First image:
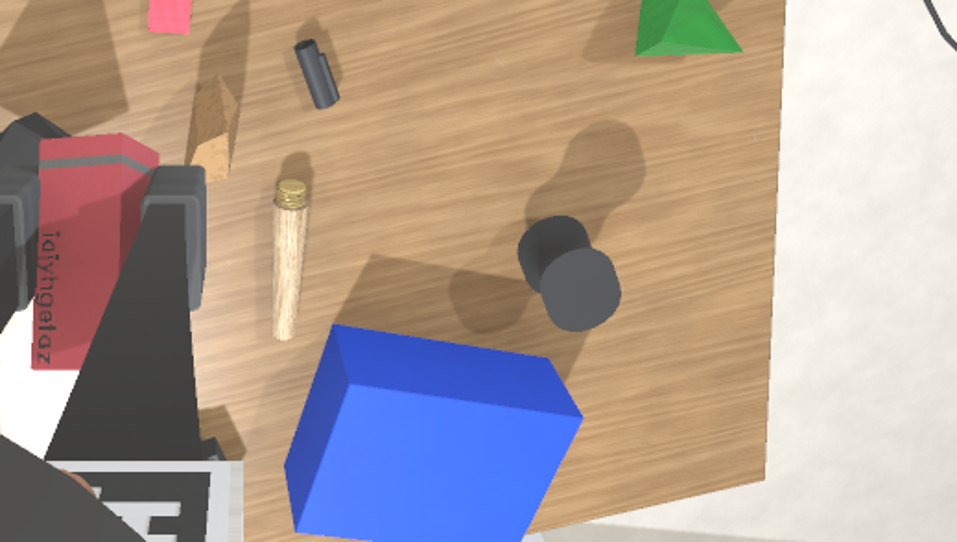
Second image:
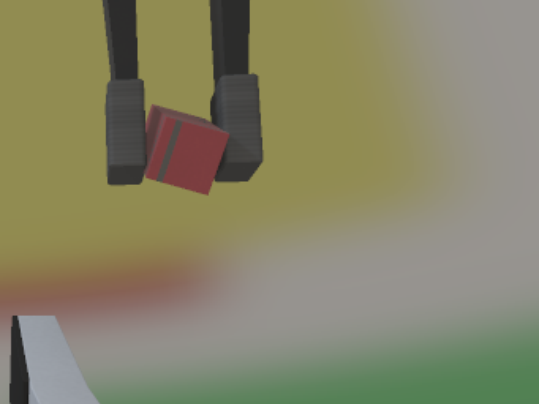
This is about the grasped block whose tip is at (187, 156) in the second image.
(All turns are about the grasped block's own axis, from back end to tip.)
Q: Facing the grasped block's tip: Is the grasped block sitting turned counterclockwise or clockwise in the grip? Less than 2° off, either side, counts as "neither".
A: clockwise
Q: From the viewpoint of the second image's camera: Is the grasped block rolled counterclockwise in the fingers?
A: no
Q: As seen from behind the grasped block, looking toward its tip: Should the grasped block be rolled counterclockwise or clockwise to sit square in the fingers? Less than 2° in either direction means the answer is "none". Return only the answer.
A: clockwise
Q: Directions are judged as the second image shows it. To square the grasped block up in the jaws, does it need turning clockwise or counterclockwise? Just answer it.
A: counterclockwise
